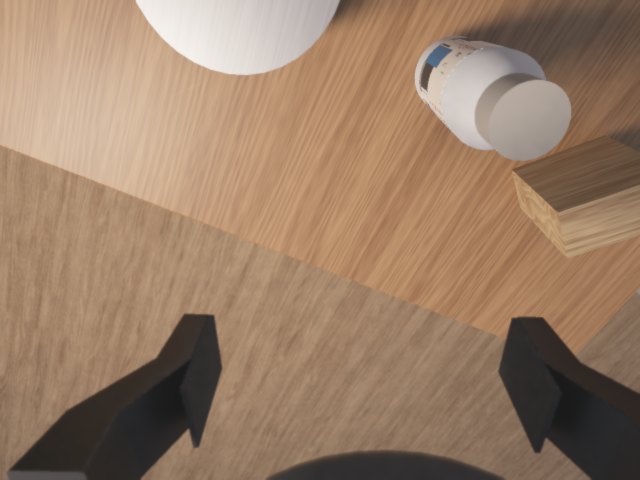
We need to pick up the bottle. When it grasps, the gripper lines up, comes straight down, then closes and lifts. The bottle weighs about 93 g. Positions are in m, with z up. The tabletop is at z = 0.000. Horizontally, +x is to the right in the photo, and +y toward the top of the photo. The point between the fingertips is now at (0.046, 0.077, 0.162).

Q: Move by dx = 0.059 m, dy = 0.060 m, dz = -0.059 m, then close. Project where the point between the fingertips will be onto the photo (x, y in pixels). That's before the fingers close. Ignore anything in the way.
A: (516, 113)

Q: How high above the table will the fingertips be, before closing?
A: 0.103 m

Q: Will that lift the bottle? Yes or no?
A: Yes
